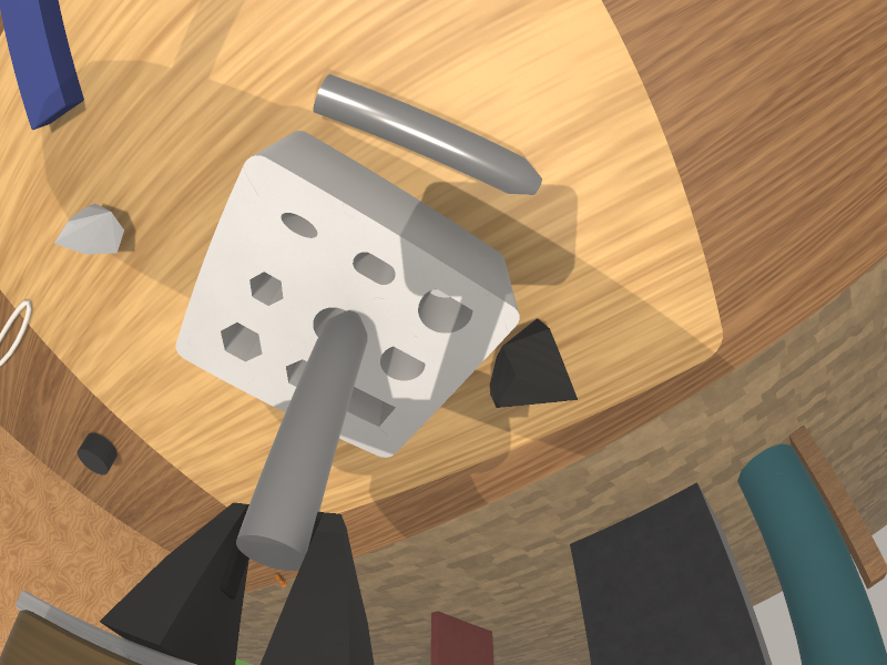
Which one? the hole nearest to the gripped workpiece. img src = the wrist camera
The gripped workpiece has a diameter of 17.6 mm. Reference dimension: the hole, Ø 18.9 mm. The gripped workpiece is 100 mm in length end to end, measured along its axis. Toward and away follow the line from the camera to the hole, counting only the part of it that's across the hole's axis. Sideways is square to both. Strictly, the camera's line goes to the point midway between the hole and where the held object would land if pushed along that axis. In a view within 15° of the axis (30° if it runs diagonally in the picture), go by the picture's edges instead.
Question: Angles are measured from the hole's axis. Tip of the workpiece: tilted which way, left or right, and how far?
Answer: 2.1° to the right
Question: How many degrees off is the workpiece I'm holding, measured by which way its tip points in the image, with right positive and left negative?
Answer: 2.1°
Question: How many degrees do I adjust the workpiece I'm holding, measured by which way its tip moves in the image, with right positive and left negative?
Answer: -2.1°
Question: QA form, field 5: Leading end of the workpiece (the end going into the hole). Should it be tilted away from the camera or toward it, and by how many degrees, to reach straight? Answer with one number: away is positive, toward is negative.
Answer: 1.6°
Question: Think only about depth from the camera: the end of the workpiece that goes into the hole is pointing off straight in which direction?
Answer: Toward the camera
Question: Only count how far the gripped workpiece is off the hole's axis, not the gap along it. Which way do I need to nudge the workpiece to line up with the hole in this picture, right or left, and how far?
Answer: Left, 4.8 mm
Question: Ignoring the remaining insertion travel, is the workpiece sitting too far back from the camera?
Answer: No.
